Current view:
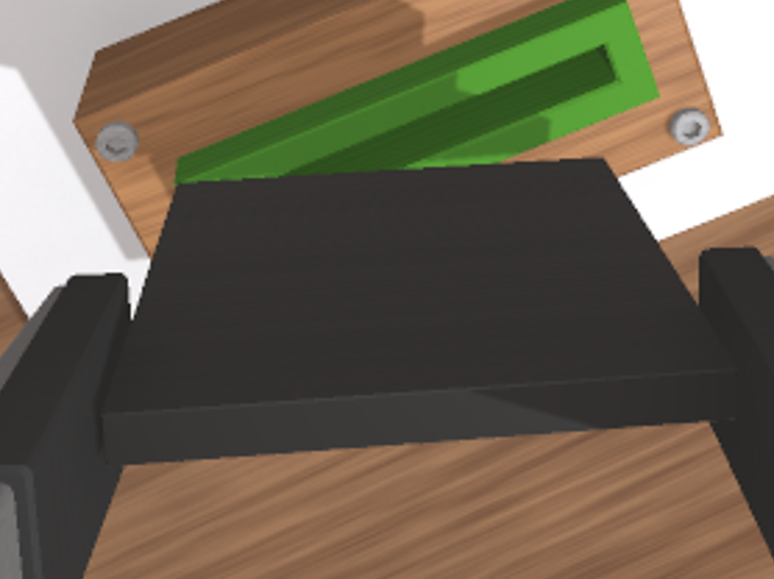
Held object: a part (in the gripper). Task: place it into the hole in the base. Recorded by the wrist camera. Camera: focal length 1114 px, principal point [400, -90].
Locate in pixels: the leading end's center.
[393, 187]
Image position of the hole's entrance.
[420, 141]
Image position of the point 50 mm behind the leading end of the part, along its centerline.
[419, 377]
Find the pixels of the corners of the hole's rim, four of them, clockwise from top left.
[221, 201], [605, 45], [618, 82], [239, 235]
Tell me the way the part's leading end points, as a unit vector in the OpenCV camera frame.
[-0.06, -0.16, 0.98]
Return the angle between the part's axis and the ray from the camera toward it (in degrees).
24°
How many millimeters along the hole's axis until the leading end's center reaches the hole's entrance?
9.7 mm
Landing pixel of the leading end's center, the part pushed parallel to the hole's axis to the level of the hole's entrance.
[386, 154]
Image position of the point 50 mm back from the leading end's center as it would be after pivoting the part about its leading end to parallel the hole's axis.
[442, 436]
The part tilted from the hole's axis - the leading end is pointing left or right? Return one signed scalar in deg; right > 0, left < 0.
1
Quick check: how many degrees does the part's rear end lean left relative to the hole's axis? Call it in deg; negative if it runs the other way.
1
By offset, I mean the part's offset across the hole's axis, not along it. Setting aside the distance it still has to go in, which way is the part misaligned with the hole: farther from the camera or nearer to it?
Farther
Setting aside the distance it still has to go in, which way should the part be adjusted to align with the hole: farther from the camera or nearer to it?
Nearer
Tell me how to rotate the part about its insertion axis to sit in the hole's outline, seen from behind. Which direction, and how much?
Counterclockwise, 20 degrees
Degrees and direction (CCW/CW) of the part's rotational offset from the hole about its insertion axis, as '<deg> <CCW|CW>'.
20 CW
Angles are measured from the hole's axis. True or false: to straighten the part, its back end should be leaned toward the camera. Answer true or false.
false
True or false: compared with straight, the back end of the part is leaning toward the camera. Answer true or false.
true
